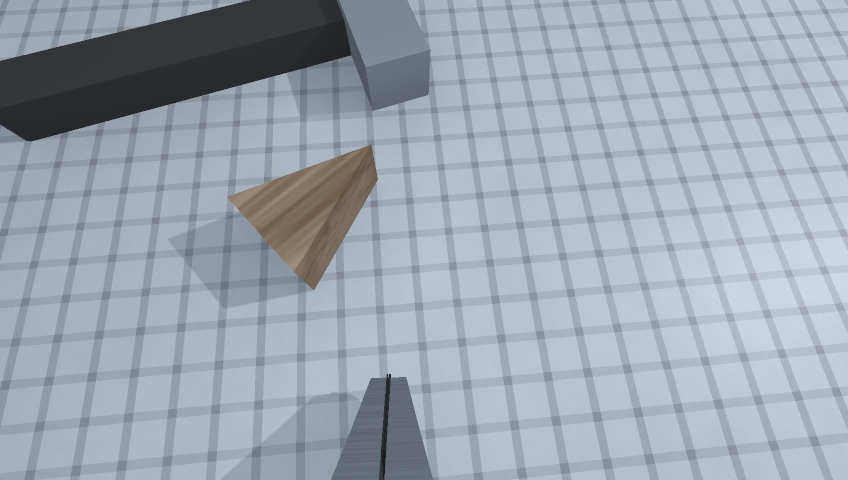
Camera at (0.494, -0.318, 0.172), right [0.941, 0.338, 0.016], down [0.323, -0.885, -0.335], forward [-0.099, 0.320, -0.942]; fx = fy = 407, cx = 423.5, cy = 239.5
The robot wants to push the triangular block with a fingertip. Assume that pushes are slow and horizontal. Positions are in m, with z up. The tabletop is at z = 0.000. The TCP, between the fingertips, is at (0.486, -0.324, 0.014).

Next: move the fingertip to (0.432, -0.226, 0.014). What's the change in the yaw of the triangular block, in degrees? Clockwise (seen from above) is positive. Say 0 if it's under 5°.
-28
